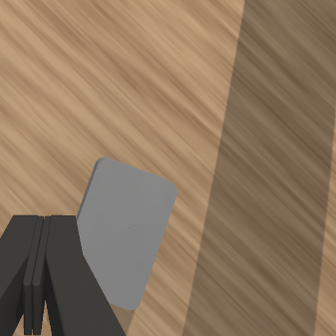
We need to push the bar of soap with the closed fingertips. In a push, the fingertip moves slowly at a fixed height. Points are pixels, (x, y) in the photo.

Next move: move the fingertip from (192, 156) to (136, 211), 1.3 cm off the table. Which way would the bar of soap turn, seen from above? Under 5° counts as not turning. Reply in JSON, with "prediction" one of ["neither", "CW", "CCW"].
{"prediction": "neither"}
